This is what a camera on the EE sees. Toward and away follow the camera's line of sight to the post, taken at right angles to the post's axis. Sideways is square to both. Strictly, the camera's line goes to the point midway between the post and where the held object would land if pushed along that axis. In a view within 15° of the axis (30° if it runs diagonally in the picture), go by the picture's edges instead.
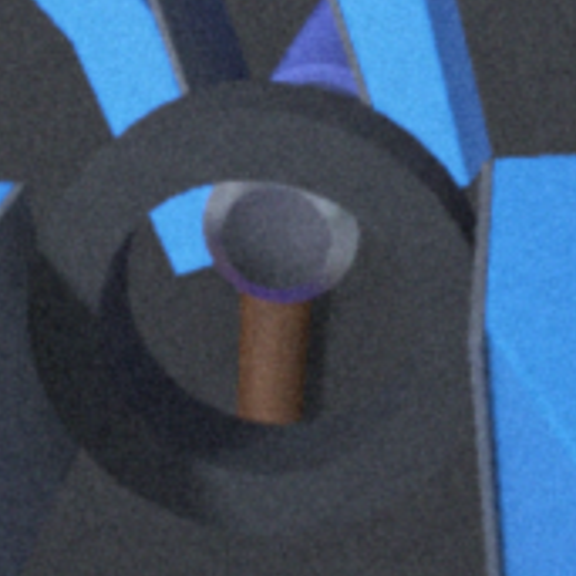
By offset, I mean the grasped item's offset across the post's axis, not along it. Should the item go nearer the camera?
No
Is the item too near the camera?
Yes
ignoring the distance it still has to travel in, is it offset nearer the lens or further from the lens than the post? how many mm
nearer the lens, 1 mm
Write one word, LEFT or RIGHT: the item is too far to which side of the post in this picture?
RIGHT
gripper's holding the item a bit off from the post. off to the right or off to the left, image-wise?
to the right
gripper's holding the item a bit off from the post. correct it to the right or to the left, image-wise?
to the left
